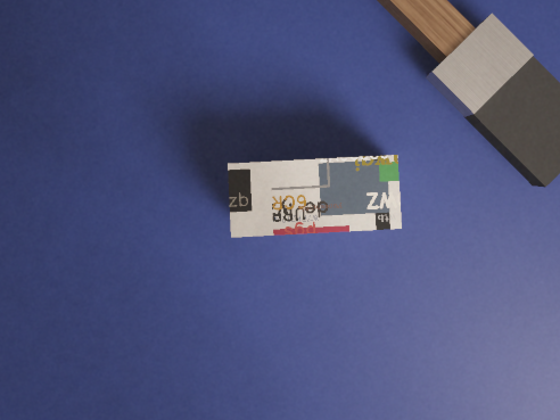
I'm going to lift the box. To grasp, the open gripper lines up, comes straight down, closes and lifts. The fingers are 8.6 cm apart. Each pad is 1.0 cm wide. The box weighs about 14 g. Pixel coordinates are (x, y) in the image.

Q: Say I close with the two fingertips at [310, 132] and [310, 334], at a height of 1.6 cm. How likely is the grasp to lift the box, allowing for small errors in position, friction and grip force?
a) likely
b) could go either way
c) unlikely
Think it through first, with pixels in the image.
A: Way in: clear.
The fingers overlap it by 1.0 cm from their tips.
Width at the pads: 2.9 cm
Once gripped, the pads press on it head-on.
Weight: about 14 g
Center of mass: [315, 193], 0.2 cm horizontally from the middle of where it's gripped
The pads can hold that.
Answer: a
